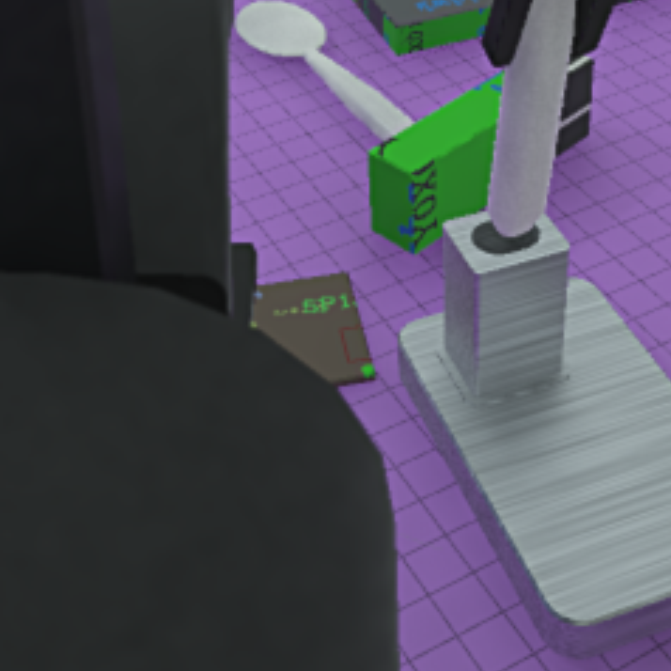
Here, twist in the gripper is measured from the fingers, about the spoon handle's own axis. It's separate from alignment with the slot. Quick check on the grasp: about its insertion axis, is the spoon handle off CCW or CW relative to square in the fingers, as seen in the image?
CCW
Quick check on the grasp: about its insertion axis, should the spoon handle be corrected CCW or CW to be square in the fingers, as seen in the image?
CW
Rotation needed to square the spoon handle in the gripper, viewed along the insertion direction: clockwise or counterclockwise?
Clockwise
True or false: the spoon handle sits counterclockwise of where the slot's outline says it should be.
True.
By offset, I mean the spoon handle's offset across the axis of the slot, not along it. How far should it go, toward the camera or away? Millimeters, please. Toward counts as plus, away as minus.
-34.9 mm
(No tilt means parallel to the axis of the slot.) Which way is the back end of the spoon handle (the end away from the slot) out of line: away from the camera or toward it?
Away from the camera
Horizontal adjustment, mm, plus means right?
-1.5 mm
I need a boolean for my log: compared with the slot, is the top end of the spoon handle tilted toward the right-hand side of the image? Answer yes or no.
yes
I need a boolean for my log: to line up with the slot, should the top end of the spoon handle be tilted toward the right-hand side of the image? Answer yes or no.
no
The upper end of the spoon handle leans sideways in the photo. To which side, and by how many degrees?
Right, 5.1°
